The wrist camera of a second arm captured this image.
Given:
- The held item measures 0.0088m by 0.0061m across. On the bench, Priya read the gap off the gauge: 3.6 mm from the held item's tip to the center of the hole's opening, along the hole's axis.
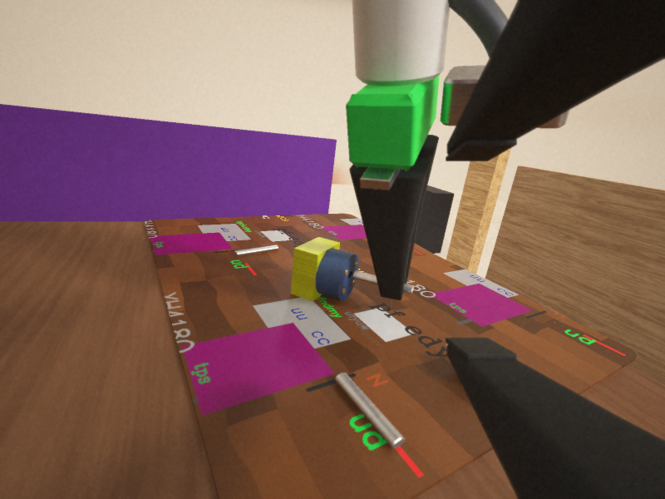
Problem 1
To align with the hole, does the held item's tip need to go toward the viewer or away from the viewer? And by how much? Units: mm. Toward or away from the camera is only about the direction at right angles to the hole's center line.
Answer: Unclear from this view: probably between 9 mm toward and 3 mm away. I'd look again from closer, or from another side.

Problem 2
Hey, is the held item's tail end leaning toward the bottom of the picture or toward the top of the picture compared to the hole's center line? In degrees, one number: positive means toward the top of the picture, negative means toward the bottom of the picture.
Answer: 1

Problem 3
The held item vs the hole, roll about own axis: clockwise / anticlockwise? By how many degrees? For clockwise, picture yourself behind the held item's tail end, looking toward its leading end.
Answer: Hard to tell from this view: somewhere between 10° clockwise and 38° anticlockwise. A closer look or another angle would help.

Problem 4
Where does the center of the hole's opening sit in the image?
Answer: (350, 274)

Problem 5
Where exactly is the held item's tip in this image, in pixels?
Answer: (354, 274)

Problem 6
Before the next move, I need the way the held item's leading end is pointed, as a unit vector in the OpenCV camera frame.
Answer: [-0.90, -0.23, 0.37]

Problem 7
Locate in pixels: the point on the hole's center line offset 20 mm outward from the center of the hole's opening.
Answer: (370, 280)

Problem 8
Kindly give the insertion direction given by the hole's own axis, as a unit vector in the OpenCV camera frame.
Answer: [-0.89, -0.25, 0.39]

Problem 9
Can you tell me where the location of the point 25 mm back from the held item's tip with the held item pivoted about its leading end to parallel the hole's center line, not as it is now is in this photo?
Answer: (380, 281)

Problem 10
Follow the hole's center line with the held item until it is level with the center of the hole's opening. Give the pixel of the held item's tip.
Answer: (350, 273)

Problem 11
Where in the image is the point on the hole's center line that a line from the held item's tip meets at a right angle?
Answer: (353, 275)

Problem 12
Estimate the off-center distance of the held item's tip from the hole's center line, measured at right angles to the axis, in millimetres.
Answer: 2
